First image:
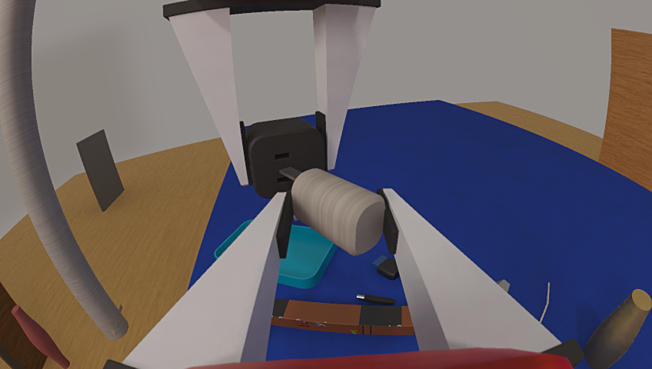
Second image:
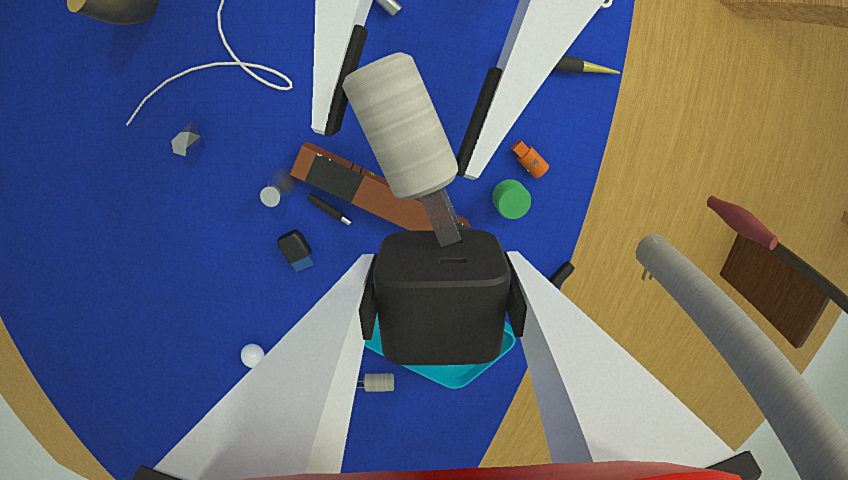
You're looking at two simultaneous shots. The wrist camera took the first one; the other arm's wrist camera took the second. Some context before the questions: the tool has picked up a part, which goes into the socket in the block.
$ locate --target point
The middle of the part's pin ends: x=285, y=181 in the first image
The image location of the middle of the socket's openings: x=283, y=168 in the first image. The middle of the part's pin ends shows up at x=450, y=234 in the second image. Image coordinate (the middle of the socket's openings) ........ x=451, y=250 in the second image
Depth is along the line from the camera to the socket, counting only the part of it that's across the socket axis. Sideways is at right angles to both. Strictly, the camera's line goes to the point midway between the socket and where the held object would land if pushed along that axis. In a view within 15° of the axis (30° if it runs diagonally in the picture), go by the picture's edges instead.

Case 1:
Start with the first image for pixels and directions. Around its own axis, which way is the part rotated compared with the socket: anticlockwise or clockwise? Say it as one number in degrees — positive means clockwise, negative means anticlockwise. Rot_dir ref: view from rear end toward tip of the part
1
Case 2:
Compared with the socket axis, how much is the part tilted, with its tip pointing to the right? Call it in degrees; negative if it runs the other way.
-20
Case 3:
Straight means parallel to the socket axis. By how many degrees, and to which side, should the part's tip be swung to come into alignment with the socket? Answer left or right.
20 degrees, right
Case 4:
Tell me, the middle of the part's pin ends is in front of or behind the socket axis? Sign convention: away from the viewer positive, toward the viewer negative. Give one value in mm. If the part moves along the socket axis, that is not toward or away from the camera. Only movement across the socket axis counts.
6
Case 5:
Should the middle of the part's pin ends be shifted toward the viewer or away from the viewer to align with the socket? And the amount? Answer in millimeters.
6 mm toward
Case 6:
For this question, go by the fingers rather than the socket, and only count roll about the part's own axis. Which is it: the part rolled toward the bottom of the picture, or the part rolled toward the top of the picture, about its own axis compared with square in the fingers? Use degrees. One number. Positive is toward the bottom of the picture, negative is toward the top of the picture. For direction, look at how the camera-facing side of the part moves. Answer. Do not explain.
-1
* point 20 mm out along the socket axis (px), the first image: x=293, y=184
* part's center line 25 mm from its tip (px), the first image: x=317, y=198
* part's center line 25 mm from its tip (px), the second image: x=419, y=162
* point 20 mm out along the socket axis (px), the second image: x=451, y=186
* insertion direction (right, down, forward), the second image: [0.03, 0.90, 0.43]
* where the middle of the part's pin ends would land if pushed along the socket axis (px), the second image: x=450, y=241
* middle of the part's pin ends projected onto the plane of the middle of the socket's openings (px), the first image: x=284, y=179
